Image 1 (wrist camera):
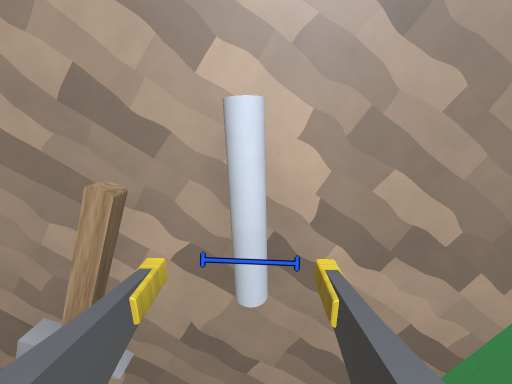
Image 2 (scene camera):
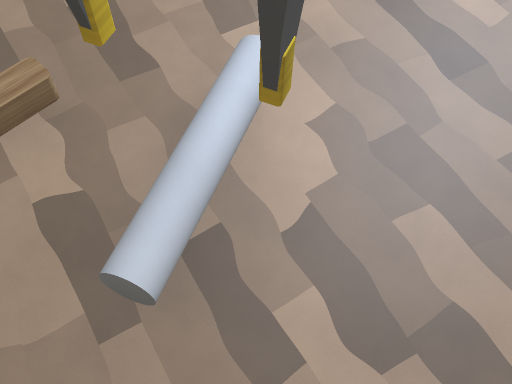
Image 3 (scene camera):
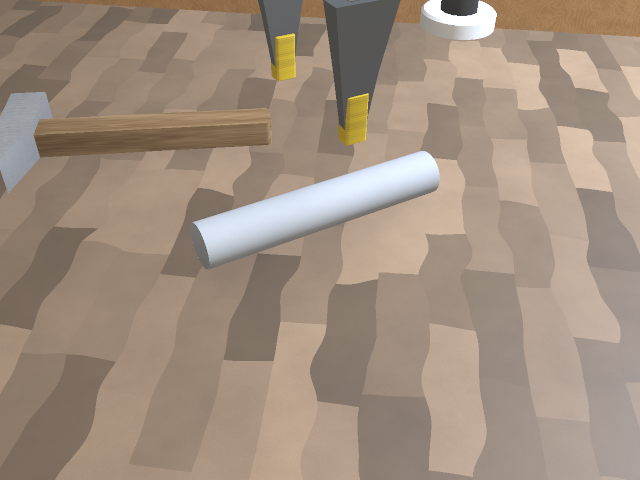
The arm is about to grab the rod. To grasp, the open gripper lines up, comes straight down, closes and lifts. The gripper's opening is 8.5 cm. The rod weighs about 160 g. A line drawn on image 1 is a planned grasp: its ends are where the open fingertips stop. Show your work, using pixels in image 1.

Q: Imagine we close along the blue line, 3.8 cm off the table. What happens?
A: Open fingertips: [202, 259] and [297, 263]
Way in: clear.
Between the pads: nothing. They close 0.4 cm short of it.
Answer: The fingers miss it, and close on air.
